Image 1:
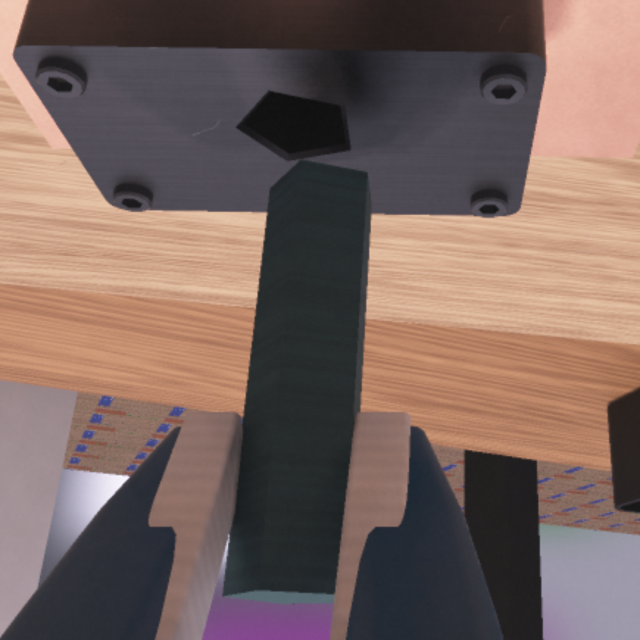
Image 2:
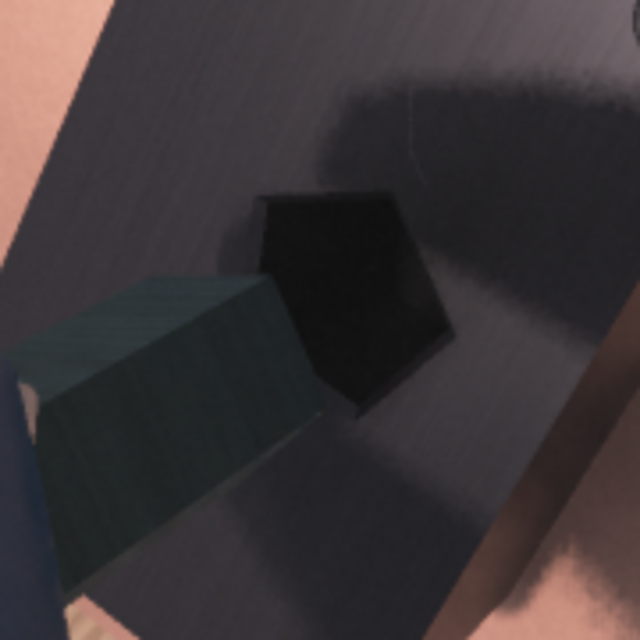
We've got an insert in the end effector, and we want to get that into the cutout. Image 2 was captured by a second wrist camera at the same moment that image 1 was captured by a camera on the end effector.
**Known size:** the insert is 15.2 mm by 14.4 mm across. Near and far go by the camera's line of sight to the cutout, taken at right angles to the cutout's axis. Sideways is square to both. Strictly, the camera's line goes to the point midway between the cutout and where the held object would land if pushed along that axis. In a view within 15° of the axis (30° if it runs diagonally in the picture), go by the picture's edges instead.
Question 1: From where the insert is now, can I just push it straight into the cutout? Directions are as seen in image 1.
No. Shift the insert 4.7 mm left and 1.3 mm closer to the camera. Then guide it straight in.
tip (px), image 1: [325, 189]
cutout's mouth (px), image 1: [297, 128]
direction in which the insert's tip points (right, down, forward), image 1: [0.02, -0.90, 0.43]
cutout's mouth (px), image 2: [336, 296]
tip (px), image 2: [224, 368]
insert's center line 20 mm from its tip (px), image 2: [56, 472]
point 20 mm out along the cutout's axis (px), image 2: [190, 387]
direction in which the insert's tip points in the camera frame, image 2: [0.51, -0.23, 0.83]
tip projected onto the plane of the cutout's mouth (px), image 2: [287, 329]
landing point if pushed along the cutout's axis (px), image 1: [329, 137]

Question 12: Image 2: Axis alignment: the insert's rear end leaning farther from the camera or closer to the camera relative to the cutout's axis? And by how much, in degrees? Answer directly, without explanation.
0°

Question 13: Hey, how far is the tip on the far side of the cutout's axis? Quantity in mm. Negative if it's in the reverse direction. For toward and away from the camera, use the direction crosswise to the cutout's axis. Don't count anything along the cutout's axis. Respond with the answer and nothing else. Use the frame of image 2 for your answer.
4.9

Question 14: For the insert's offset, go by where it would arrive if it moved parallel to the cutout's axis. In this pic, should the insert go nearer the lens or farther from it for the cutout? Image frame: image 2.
Nearer
